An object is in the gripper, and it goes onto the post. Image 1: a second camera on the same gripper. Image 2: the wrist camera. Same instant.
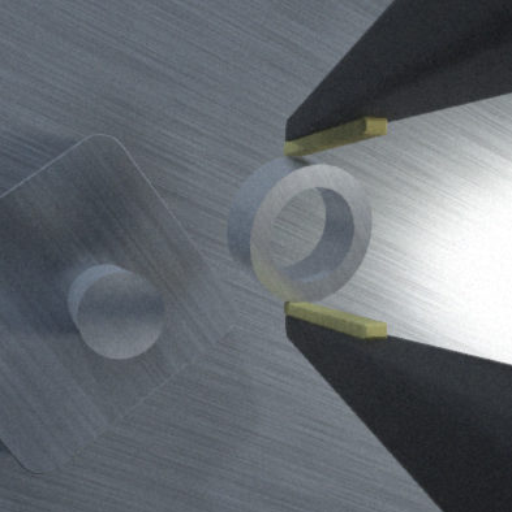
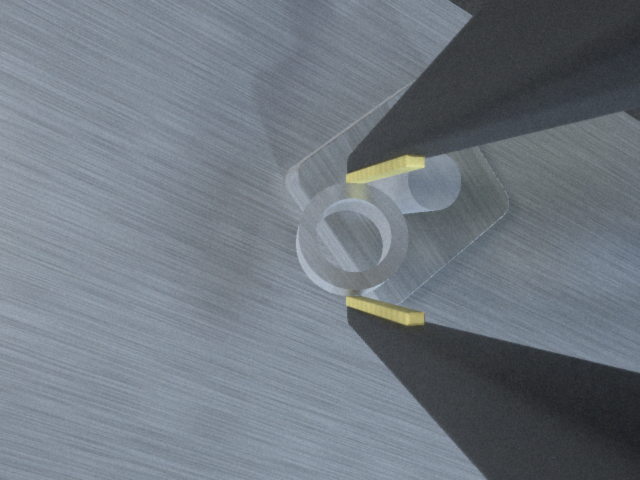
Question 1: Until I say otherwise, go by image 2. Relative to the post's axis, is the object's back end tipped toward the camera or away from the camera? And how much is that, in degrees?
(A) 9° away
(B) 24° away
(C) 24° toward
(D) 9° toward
D

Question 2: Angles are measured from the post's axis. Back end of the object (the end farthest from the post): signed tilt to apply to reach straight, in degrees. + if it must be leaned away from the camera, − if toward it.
9°

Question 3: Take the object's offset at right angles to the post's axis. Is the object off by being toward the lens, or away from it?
Toward the lens, 33.7 mm.

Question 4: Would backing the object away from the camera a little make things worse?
No

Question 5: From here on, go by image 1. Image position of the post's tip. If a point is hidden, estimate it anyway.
(121, 315)

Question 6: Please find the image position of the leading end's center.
(286, 222)

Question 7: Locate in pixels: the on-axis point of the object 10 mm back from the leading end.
(313, 235)

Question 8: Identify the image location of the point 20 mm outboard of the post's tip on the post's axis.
(136, 328)

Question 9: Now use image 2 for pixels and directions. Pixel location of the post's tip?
(435, 180)

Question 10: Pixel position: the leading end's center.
(347, 244)

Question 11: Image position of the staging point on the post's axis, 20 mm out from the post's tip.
(472, 173)

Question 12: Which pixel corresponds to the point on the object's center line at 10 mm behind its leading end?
(353, 234)

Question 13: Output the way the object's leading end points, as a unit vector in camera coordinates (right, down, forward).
[-0.10, 0.25, 0.96]

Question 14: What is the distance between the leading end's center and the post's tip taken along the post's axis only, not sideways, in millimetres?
10.8

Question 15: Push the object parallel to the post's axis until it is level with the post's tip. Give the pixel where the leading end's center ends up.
(334, 244)

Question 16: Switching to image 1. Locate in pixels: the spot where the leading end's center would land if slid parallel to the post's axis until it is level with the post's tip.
(269, 223)
